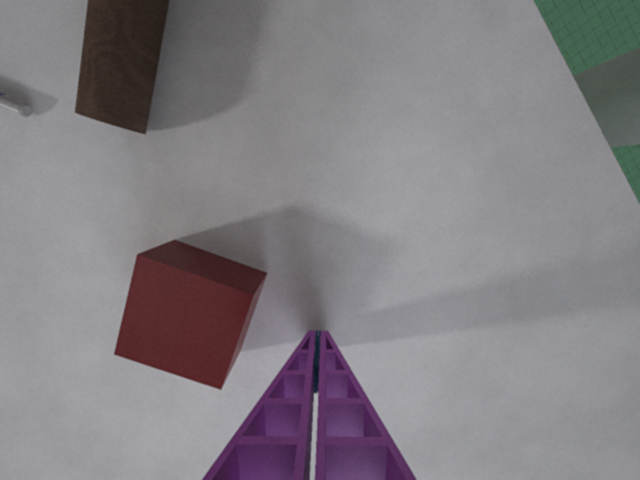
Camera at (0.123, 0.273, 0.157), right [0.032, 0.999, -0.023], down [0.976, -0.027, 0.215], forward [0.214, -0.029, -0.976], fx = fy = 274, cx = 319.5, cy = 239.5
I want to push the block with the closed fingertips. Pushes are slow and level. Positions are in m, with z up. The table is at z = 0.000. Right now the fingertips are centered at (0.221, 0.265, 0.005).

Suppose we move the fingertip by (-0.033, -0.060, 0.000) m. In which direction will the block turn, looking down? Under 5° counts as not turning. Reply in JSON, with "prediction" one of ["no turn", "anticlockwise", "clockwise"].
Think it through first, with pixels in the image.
The push goes from (318, 342) to (216, 295).
In the image, it goes mostly left.
The center of mass is at (196, 310). Projected to the push's height, it's at (205, 301).
The push's line passes above the center of mass.
Pushing left, above the center of mass, turns it counterclockwise.
Answer: {"prediction": "anticlockwise"}

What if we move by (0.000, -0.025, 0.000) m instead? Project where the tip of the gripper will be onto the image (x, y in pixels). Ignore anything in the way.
(278, 343)
